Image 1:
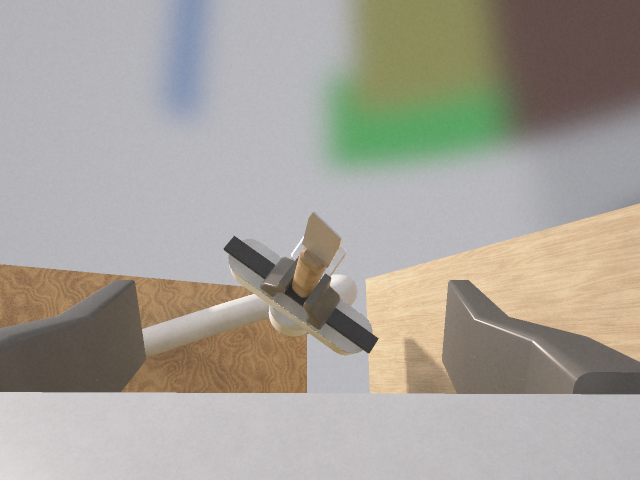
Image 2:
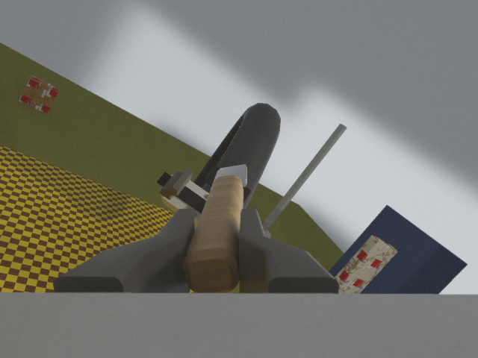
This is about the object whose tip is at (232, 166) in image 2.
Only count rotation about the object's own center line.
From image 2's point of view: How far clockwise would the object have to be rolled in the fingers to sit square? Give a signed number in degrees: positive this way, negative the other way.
9
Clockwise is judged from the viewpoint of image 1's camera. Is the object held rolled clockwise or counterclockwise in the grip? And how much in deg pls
clockwise, 9 degrees
